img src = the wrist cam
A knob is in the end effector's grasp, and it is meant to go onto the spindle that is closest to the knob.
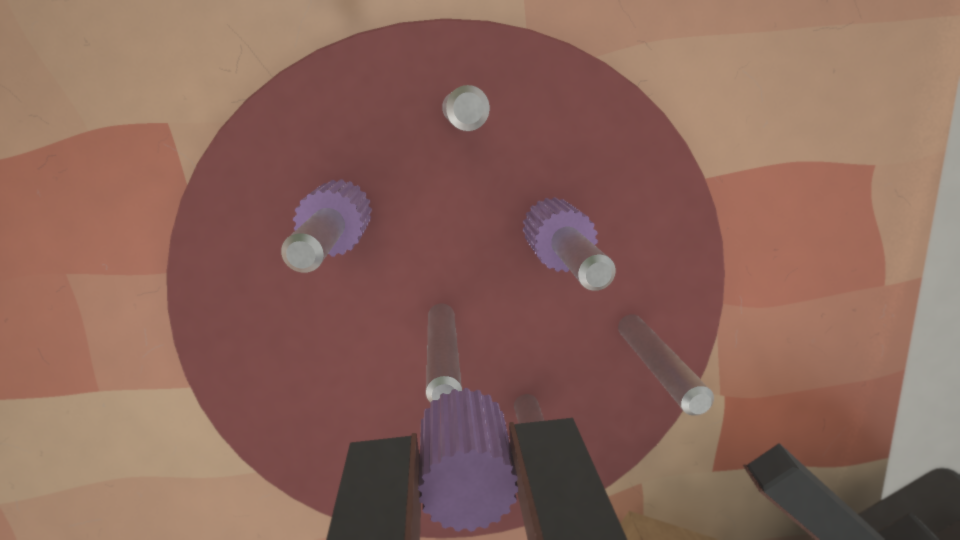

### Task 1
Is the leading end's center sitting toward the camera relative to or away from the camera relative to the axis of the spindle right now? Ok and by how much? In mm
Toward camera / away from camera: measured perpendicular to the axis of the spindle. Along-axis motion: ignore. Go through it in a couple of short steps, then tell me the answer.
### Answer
Leading end at (462, 424), spindle at (444, 395)
Gap along the axis ≈ 11.7 mm
Pushed straight on, it lands at (459, 393)
Its miss has a component of 0.5 px toward the camera
Scale that way ≈ 3.9 px/mm
Offset = 0.5 / 3.9 = 0.1 mm
Answer: toward, 0.1 mm
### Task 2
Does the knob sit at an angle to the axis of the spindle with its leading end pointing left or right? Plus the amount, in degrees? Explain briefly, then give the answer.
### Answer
Leading end at (462, 424)
10 mm back along its center line: (465, 457)
If it were straight, that would be at (465, 457)
The difference has a component of 0.0 px right
At about 5.48 px/mm, that's 0.0 / 5.48 = 0.0 mm
Its tail end leans asin(0.0 / 10) = 0° that way
Answer: 0 degrees
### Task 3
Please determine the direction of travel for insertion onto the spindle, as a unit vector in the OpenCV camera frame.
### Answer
[-0.09, -0.32, 0.94]
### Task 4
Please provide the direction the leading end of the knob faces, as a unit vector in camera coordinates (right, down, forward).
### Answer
[-0.09, -0.32, 0.94]
